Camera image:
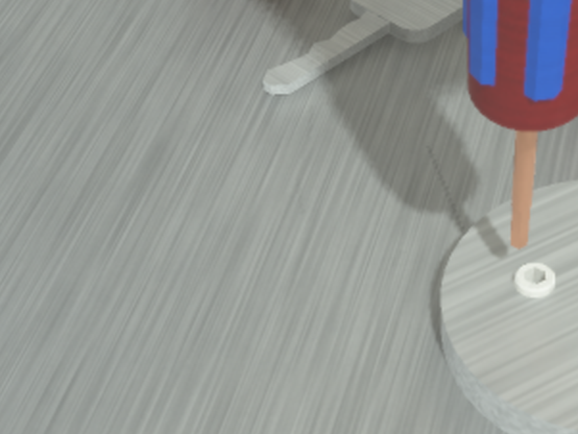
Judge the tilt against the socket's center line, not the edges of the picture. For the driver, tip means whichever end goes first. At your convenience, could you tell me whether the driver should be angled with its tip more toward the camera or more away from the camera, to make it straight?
Toward

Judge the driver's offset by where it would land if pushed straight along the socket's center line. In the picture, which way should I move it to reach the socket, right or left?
right

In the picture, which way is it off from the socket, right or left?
left
